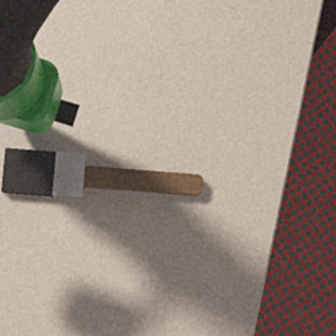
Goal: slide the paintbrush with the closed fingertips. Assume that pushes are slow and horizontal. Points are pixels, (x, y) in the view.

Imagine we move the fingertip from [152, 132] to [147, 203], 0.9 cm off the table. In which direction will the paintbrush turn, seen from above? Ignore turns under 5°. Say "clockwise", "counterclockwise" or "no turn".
clockwise

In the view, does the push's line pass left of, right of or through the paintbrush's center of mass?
Right of it

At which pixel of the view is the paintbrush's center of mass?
[86, 176]

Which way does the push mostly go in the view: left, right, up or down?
down
